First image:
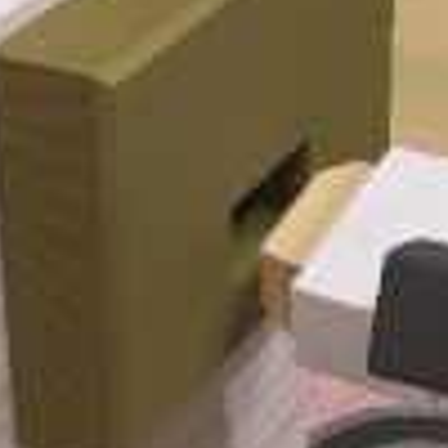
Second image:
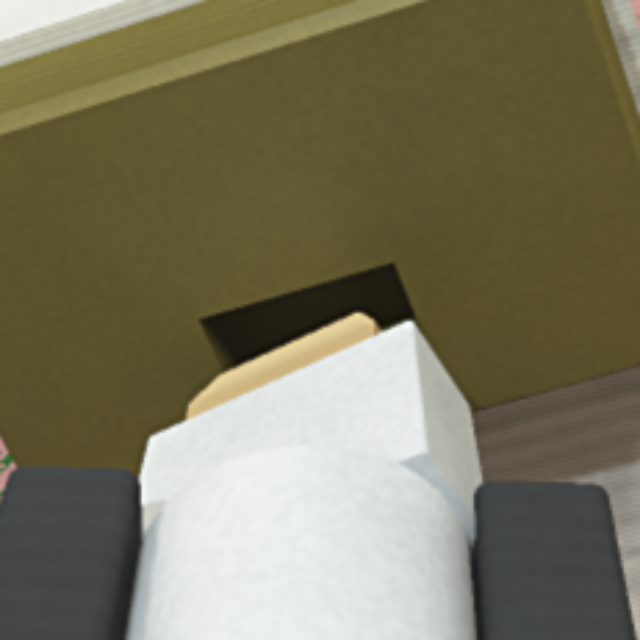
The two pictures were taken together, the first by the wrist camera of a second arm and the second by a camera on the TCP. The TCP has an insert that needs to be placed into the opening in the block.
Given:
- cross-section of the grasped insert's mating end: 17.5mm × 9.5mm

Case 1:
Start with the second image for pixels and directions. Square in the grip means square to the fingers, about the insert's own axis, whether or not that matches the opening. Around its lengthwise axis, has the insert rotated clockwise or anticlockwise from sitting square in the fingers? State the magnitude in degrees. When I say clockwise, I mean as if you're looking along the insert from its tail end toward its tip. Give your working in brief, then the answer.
Across its tip, its midline runs from [242, 405] to [379, 343]
Square in the fingers, that would run from [230, 373] to [389, 375]
So it's rolled about 30° anticlockwise
Answer: 30° anticlockwise
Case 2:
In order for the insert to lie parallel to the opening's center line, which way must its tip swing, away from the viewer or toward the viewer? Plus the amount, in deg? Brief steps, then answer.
If it were straight, the insert would be seen about 38° from end-on
It's seen about 40° from end-on
Its tail end leans 40 - 38 = 2° away from the viewer, so its tip points toward the viewer
Answer: 2° away
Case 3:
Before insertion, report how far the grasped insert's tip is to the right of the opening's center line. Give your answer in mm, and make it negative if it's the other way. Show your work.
Tip at [310, 374], opening at [315, 336]
Gap along the axis ≈ 2.7 mm
Pushed straight in, it lands at [311, 354]
Its miss has a component of 2.0 px to the left
Scale that way ≈ 11.62 px/mm
Offset = 2.0 / 11.62 = 0.2 mm
Answer: -0.2
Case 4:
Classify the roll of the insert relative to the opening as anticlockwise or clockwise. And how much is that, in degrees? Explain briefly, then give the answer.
Across its tip, its midline runs from [242, 405] to [379, 343]
Matched to the opening, that would run from [236, 395] to [385, 353]
So it's rolled about 10° anticlockwise
Answer: 10° anticlockwise
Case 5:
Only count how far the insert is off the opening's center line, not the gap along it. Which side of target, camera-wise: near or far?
Far.
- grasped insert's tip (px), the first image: [291, 237]
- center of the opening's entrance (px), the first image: [271, 213]
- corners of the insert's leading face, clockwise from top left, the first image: [318, 172], [319, 227], [263, 304], [260, 248]
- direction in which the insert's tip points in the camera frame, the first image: [-0.92, -0.26, 0.29]
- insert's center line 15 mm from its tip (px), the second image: [305, 509]
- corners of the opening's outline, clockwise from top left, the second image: [198, 319], [393, 262], [430, 353], [239, 407]
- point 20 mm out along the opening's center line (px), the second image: [303, 504]
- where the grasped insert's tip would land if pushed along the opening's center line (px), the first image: [267, 232]
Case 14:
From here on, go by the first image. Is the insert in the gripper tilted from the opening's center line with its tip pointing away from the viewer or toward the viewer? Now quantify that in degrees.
2° toward
